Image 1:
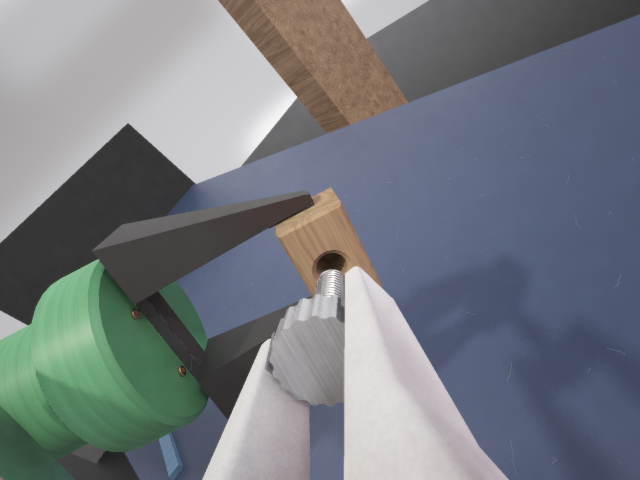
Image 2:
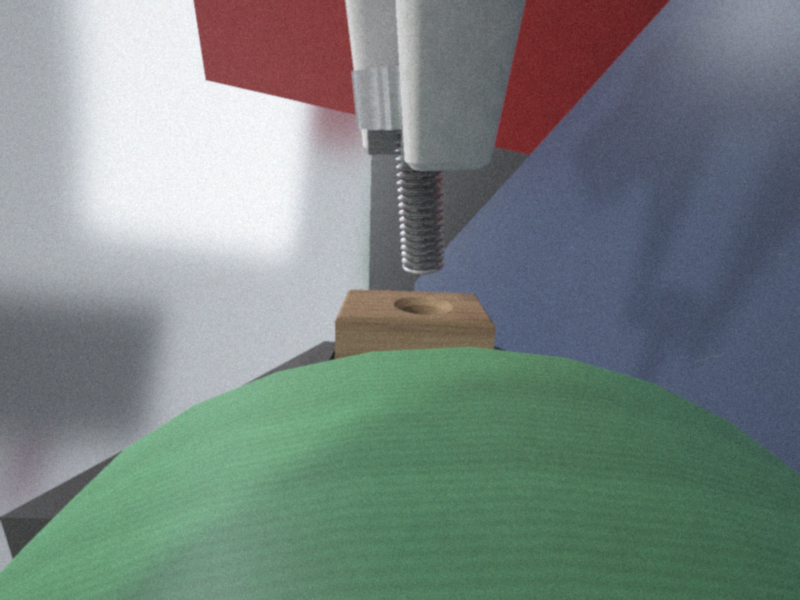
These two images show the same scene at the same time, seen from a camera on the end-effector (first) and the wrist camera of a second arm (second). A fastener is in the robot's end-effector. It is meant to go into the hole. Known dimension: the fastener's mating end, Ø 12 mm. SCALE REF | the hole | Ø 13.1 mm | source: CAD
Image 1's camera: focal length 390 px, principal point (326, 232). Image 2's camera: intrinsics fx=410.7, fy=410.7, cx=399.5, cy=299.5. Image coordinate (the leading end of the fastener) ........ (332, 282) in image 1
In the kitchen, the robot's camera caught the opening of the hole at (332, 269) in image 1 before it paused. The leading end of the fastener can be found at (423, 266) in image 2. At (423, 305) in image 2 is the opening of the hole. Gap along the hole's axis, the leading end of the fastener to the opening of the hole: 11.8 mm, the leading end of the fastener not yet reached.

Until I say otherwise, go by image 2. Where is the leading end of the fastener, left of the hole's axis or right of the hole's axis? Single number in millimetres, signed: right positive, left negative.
-1
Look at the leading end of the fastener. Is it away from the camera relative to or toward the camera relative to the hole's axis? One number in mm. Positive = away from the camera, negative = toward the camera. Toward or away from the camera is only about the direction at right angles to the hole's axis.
-2
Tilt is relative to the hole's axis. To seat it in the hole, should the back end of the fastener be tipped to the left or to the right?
right
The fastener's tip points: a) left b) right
b
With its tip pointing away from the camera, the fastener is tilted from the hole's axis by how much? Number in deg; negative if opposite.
11
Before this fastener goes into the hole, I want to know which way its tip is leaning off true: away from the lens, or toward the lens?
Away from the lens
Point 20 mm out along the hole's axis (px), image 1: (340, 292)
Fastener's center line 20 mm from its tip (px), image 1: (329, 309)
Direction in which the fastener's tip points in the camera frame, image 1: [0.07, -0.32, 0.94]
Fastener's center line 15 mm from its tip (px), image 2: (421, 213)
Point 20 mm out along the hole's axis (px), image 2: (427, 236)
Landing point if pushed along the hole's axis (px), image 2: (421, 306)
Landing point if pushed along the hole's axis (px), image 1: (328, 269)
